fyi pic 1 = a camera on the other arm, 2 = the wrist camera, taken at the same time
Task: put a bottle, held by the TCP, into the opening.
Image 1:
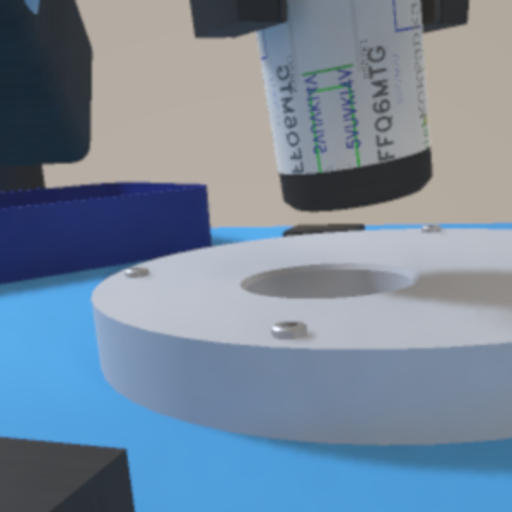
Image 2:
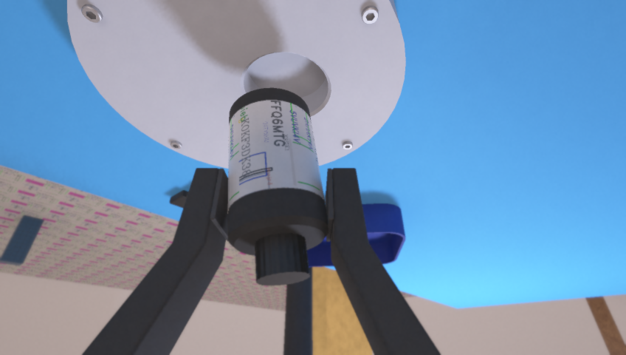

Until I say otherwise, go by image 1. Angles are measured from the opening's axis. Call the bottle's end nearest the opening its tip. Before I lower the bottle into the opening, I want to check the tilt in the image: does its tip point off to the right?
Yes

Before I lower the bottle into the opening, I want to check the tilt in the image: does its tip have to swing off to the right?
No

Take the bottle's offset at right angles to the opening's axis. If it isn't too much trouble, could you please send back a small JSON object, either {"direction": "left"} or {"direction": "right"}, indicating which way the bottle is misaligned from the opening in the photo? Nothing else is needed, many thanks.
{"direction": "right"}

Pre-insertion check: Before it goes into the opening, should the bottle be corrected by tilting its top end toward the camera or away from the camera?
Its top end should be tilted 4.4° away from the camera.

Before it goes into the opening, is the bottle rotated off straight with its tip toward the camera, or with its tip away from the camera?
It's rotated with its tip away from the camera.

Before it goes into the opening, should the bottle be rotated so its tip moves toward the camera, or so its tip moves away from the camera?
It should be rotated so its tip moves toward the camera.
